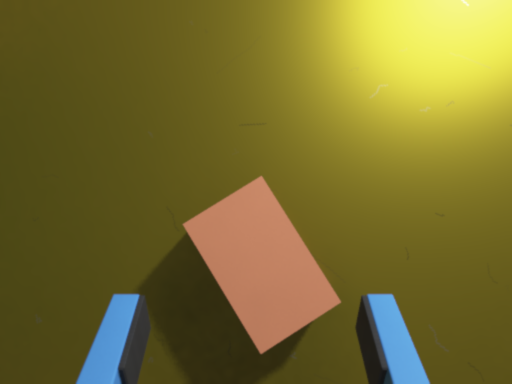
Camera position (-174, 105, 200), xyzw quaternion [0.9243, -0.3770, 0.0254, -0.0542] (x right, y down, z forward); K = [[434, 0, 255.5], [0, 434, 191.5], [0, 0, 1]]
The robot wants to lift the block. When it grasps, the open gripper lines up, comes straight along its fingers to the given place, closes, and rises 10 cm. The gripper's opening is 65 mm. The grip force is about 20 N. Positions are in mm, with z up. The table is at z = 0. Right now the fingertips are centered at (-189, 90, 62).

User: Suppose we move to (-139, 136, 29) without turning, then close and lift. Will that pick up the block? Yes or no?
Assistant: No

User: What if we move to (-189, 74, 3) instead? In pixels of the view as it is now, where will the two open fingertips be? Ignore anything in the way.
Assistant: (205, 318) and (353, 318)
